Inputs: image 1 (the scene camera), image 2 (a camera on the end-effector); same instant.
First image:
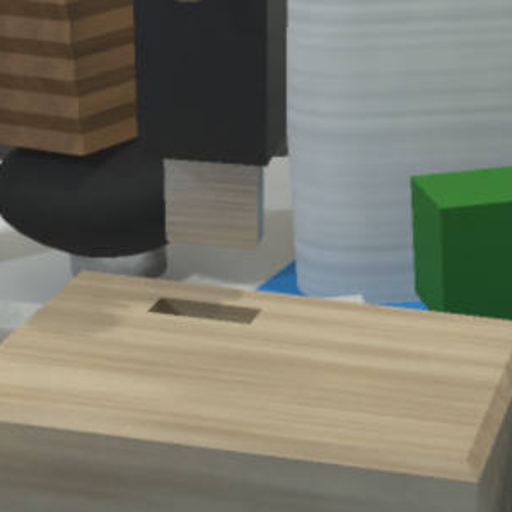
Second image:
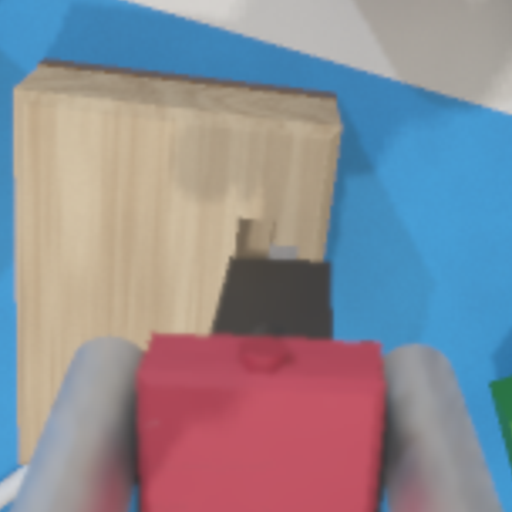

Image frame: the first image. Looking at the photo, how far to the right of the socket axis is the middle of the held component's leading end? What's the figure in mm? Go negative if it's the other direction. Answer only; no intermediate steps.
+1.4
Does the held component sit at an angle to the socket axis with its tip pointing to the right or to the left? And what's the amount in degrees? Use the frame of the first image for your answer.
Right, 1°
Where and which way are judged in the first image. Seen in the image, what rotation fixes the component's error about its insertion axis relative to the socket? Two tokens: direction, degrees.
clockwise 5
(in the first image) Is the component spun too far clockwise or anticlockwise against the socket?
anticlockwise
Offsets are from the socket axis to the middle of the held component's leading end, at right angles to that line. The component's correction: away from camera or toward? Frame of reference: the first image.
Toward the camera.
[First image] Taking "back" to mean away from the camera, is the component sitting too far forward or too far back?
too far back
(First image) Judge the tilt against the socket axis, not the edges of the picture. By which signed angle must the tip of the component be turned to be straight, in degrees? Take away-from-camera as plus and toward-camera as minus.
-3°
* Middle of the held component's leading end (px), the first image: (215, 240)
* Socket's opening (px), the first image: (204, 310)
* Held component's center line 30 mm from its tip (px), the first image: (212, 27)
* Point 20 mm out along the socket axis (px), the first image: (205, 171)
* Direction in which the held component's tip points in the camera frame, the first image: [-0.05, 0.88, 0.47]
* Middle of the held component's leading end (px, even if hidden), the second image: (283, 282)
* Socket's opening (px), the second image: (252, 261)
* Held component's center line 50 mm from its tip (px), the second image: (266, 425)
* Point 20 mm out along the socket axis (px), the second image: (249, 306)
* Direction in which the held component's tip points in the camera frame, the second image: [0.04, -0.48, 0.87]
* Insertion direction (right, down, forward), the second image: [-0.01, -0.49, 0.87]
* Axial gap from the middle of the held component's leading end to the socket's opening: 8.6 mm
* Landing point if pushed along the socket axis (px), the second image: (282, 264)
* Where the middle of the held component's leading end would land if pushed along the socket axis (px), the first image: (215, 298)
